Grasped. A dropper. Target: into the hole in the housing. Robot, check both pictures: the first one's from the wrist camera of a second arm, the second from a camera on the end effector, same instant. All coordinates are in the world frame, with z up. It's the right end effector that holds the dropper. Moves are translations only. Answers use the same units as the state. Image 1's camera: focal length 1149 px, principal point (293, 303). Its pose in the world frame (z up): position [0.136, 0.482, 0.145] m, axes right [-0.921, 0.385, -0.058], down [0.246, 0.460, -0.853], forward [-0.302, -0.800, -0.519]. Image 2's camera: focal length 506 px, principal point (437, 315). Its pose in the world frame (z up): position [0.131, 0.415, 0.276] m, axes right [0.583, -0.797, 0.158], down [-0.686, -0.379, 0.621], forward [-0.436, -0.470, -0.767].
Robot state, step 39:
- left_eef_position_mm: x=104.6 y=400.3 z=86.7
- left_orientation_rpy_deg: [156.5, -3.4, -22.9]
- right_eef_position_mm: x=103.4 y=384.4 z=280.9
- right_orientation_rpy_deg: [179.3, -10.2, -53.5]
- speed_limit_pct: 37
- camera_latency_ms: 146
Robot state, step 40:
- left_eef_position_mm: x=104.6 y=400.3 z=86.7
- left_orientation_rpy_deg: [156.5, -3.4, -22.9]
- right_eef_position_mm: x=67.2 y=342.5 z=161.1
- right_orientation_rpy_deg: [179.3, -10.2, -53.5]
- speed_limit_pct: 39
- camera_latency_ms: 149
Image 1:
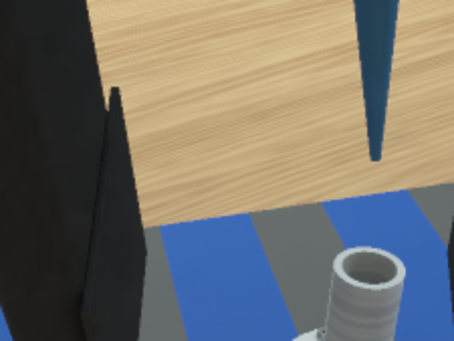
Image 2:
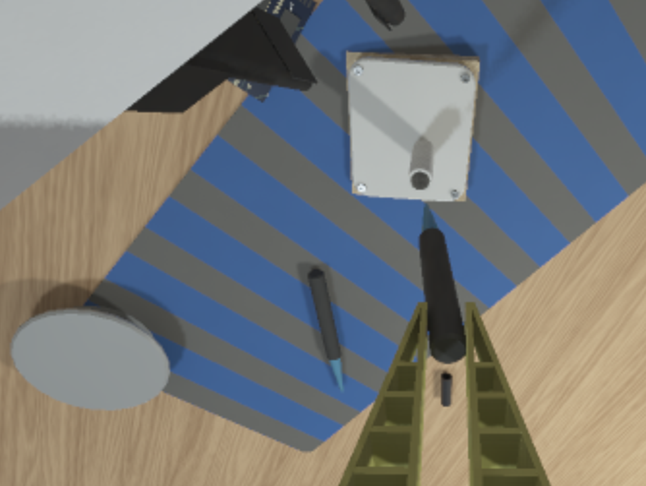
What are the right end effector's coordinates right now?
x=67.2 y=342.5 z=161.1
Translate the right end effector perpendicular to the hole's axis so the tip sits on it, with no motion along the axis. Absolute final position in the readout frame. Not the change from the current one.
x=68.1 y=347.3 z=160.4
